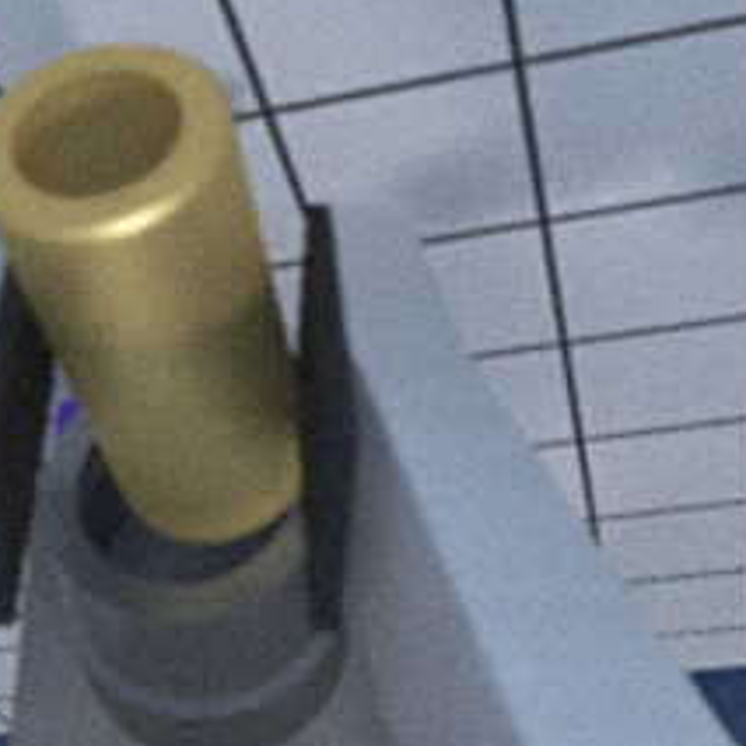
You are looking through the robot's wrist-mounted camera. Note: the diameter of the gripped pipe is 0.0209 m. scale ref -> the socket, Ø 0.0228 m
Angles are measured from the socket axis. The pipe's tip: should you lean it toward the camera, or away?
away
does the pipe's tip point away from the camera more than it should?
no
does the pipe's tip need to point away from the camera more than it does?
yes
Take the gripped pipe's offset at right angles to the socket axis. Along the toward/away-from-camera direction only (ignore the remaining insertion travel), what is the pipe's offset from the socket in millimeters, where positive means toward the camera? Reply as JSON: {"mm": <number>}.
{"mm": -2}
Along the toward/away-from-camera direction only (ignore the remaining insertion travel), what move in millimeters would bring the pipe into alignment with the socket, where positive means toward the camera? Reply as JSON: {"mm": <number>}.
{"mm": 2}
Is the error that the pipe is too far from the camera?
Yes
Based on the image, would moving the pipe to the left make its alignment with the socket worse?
No
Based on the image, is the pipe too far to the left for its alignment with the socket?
No
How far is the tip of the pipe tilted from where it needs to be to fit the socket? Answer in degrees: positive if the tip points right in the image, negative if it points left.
+5.6°
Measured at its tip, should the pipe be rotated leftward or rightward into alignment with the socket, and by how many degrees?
Leftward, 5.6°
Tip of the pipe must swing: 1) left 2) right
1
